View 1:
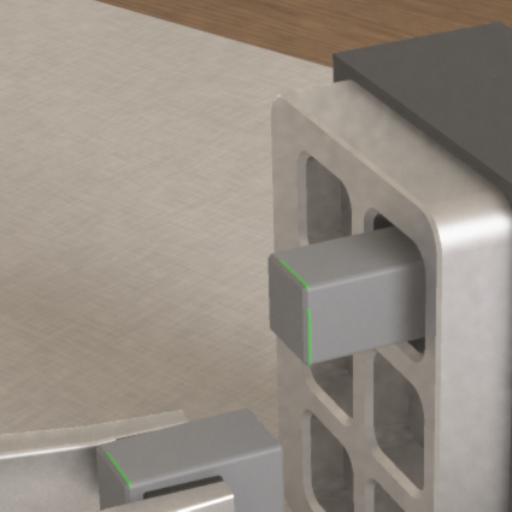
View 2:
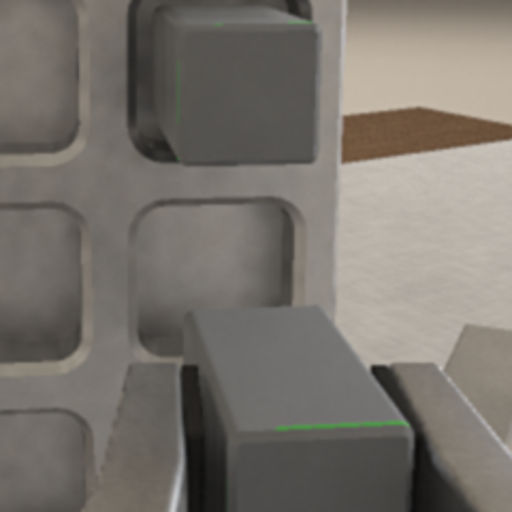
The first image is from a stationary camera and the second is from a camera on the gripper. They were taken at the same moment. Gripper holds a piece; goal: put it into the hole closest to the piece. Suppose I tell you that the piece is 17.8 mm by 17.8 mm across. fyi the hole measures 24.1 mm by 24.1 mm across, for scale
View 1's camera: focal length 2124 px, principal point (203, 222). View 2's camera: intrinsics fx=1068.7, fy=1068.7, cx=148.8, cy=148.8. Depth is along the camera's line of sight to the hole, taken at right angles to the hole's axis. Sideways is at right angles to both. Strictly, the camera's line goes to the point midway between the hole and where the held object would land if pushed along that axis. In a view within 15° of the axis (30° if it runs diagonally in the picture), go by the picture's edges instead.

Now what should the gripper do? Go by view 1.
It's lined up and straight, so push it straight in.
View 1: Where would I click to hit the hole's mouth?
(393, 422)
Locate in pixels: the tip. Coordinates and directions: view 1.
(267, 461)
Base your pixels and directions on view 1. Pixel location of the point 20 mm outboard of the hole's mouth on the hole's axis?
(307, 444)
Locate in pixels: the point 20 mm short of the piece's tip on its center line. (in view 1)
(177, 485)
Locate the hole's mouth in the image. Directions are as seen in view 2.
(217, 284)
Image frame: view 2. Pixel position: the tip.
(252, 372)
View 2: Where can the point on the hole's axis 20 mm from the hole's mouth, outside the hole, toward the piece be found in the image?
(240, 333)
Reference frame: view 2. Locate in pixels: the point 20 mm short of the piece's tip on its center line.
(288, 448)
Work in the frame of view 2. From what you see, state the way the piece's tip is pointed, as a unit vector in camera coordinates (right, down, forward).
[-0.09, -0.20, 0.98]
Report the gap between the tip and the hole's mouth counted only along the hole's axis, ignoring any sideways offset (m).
0.0289
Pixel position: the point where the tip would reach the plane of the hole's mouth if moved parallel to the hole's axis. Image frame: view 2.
(216, 295)
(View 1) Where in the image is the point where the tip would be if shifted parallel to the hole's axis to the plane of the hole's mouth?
(393, 429)
